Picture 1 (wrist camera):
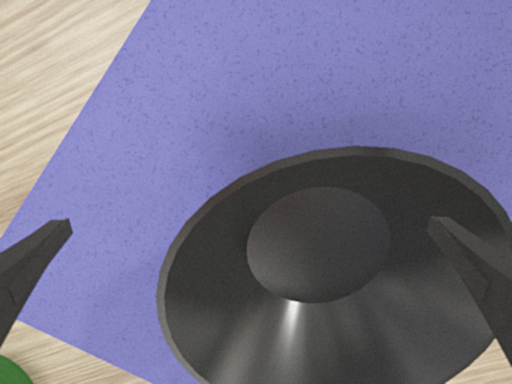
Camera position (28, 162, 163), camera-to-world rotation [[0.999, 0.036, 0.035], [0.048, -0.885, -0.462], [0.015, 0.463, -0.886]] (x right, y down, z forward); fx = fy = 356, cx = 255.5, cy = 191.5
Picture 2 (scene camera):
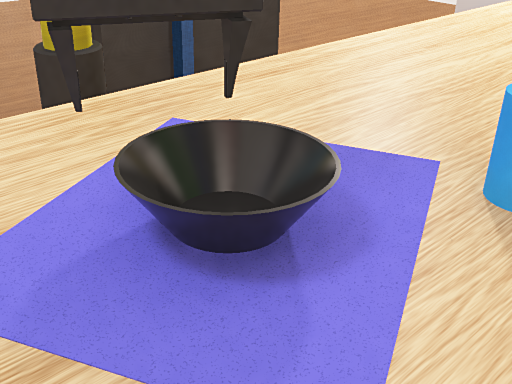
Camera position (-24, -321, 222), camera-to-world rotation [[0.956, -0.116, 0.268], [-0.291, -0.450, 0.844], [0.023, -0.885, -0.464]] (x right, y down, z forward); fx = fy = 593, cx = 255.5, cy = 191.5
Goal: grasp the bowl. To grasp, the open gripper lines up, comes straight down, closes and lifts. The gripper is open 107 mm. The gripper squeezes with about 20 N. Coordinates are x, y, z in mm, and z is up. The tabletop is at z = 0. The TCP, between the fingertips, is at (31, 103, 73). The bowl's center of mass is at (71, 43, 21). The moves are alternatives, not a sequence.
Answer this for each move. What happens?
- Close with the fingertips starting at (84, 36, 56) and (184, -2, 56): The fingers miss it, and close on air.
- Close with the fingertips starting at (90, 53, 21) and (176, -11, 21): It swings in the fingers, since they grip too far from its center of mass.
